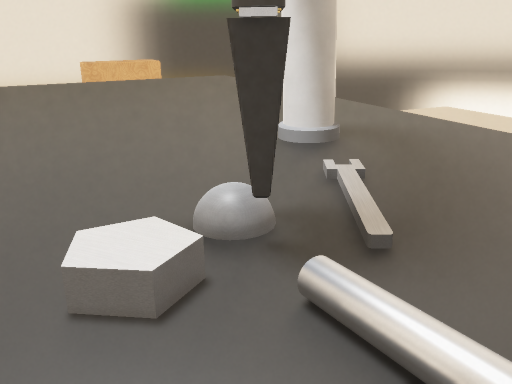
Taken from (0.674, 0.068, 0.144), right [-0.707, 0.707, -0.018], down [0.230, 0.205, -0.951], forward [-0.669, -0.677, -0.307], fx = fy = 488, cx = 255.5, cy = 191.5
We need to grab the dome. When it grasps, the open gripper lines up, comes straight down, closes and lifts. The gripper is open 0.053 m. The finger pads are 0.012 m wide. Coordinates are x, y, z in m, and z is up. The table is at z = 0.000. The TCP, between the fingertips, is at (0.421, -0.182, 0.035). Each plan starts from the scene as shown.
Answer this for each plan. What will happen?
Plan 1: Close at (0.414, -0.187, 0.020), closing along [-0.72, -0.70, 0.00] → It slips out as the fingers close.
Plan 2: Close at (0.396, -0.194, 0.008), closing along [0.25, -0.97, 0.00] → A finger hits the dome on the way in.
